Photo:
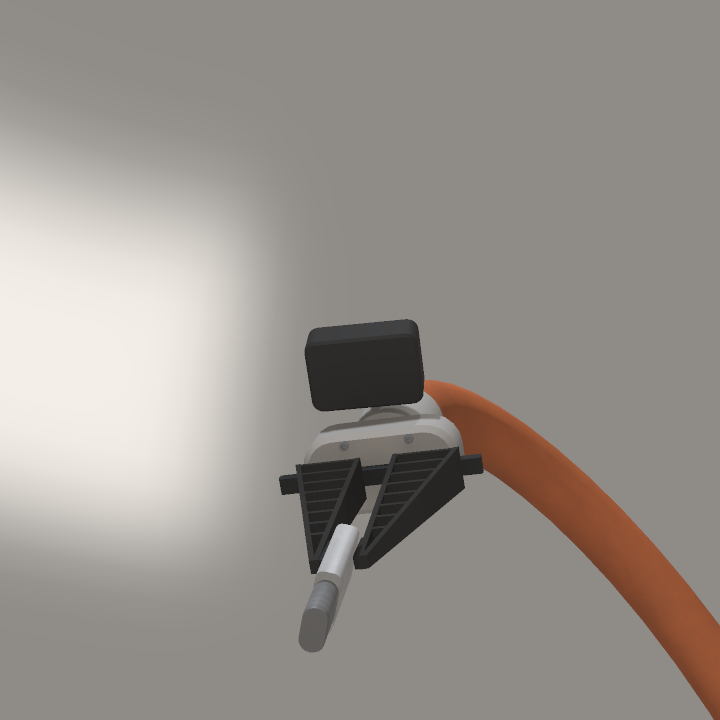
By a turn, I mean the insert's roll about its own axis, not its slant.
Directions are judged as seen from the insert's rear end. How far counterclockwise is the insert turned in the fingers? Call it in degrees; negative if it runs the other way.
20
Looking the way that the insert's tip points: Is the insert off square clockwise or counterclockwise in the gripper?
Counterclockwise
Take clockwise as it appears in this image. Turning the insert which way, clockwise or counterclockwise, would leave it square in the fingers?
Counterclockwise
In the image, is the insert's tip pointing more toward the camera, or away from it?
Toward
